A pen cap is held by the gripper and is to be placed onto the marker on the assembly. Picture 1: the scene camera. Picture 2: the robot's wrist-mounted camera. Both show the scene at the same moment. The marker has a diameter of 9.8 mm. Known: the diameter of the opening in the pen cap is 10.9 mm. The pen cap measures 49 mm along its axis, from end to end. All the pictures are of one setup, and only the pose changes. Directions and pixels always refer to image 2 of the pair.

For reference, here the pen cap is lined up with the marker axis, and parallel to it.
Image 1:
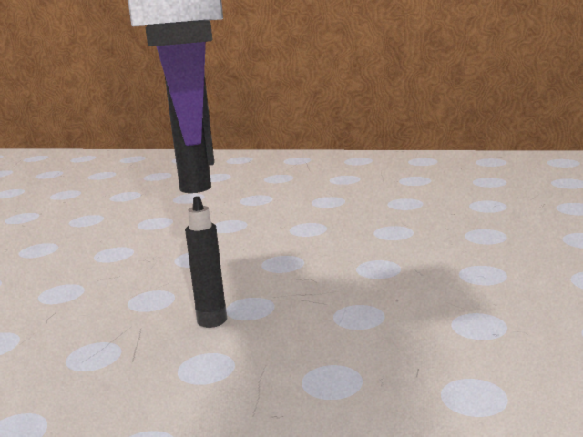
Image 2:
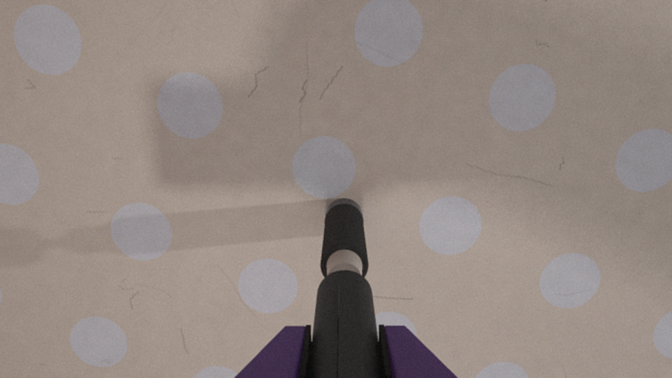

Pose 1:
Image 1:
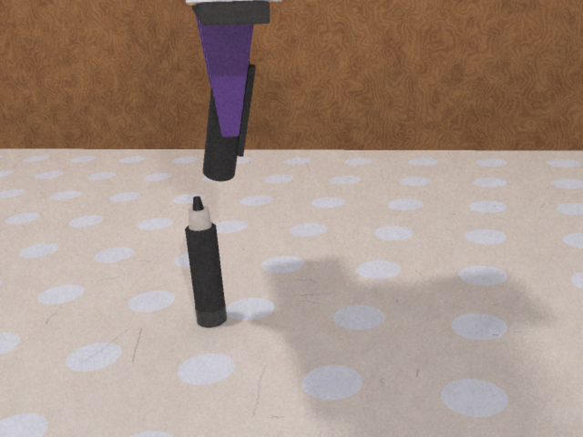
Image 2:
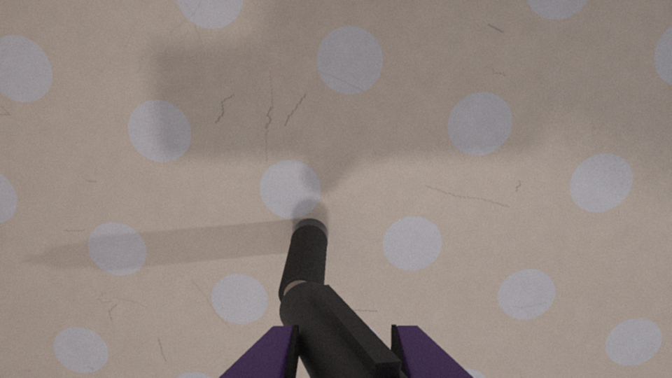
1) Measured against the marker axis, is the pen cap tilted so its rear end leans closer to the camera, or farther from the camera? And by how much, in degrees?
closer, 14 degrees

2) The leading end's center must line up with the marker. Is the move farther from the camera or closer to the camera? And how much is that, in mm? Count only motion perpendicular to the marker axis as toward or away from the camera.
farther, 11 mm

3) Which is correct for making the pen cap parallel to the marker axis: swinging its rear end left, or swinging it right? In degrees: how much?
left, 16 degrees

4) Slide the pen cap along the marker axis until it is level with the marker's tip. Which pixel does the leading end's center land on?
x=309, y=286

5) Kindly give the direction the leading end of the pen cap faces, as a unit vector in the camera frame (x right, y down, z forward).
[-0.30, -0.11, 0.95]
